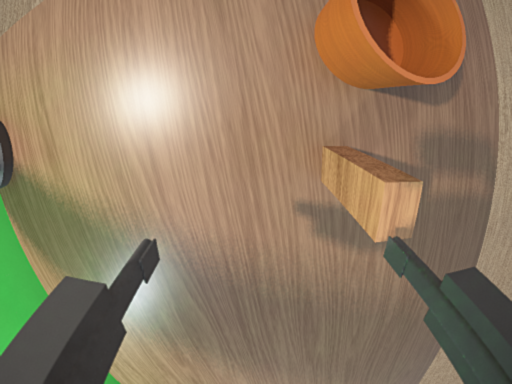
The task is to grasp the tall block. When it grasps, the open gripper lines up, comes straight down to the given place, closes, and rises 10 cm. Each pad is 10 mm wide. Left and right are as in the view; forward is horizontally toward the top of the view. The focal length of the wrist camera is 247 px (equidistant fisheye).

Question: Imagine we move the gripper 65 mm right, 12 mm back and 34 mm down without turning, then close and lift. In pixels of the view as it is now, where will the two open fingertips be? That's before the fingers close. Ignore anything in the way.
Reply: (304, 234) and (438, 227)

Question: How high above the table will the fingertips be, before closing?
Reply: 82 mm

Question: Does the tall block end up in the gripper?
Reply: No.

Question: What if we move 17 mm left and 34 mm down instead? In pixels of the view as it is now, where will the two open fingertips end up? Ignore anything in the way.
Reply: (150, 213) and (327, 214)

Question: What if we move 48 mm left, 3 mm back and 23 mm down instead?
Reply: (93, 226) and (268, 232)

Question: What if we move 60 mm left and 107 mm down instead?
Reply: (135, 177) and (245, 177)

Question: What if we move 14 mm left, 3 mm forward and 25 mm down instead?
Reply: (148, 216) and (338, 217)

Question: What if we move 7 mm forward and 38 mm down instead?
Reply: (180, 198) and (355, 198)

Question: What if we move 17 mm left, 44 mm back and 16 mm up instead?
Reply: (136, 343) and (340, 347)

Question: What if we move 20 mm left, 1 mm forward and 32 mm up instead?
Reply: (73, 293) and (374, 304)

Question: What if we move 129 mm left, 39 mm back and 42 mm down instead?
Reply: (42, 250) and (138, 264)
